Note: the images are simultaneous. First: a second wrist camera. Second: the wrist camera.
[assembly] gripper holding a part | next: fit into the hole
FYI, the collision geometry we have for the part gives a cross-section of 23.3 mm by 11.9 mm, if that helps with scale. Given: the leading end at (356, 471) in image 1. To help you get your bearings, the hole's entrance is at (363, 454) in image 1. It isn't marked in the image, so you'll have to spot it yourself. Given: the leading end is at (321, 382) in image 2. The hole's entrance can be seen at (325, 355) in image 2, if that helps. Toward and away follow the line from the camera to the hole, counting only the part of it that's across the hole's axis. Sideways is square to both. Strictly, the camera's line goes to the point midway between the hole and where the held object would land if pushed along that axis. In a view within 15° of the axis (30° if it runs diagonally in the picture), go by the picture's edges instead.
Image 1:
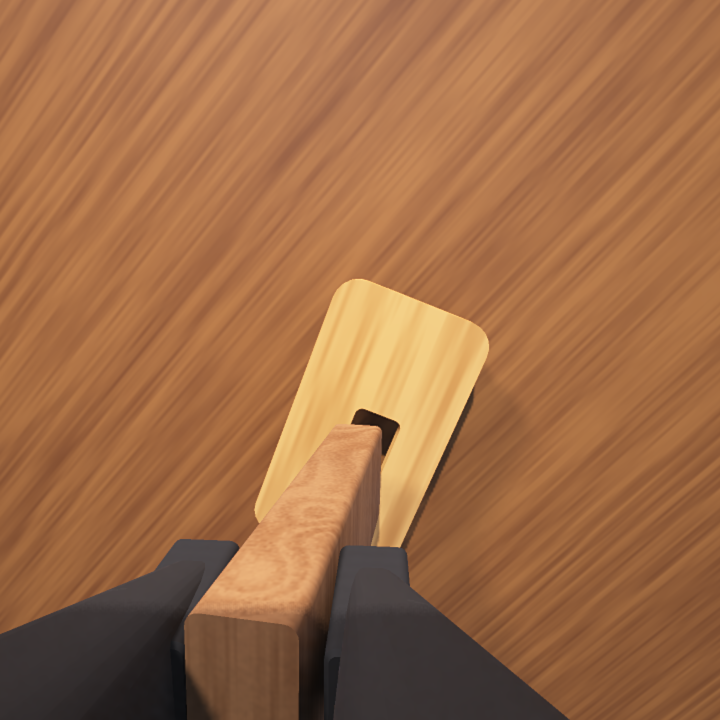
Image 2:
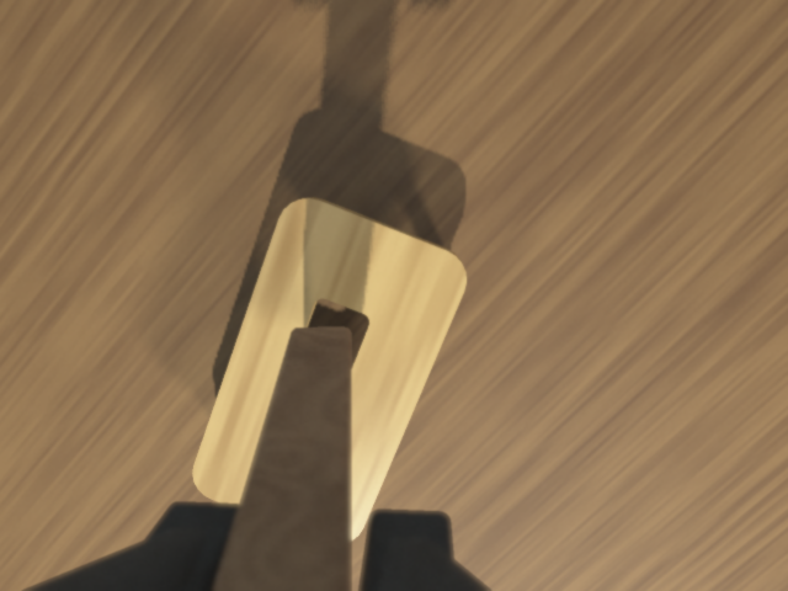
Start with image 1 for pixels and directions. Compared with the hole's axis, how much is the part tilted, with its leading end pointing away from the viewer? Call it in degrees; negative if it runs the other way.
2.9

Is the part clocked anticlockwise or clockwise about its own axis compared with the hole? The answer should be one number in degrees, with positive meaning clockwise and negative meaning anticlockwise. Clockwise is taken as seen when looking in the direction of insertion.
-20.3

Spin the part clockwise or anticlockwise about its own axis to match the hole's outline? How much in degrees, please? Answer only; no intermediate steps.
20.3° clockwise

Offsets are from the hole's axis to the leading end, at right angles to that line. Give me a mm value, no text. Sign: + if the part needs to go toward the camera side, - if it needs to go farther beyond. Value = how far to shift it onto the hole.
-1.0

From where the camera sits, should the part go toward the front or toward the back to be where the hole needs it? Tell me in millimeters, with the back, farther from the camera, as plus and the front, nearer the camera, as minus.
+1.0 mm

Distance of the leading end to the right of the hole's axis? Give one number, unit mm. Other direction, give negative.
-1.3

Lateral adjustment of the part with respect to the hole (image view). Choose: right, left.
Right

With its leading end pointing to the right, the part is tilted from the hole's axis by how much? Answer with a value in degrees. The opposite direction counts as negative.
6.9

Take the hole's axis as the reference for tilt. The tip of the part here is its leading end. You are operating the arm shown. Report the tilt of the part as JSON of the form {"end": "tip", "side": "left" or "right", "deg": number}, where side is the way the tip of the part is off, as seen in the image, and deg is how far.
{"end": "tip", "side": "right", "deg": 6.9}
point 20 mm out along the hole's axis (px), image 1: (360, 489)
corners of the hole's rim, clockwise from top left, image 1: (357, 406), (402, 423), (369, 501), (325, 484)
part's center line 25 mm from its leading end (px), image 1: (334, 518)
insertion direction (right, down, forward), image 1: [0.04, -0.20, 0.98]
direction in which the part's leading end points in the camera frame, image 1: [0.15, -0.14, 0.98]
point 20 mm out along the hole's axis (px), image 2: (308, 390)
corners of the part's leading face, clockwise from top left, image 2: (290, 327), (351, 326), (351, 433), (293, 435)
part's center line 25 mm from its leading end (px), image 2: (313, 449)
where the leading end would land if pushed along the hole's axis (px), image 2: (331, 360)
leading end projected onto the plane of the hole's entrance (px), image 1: (359, 450)
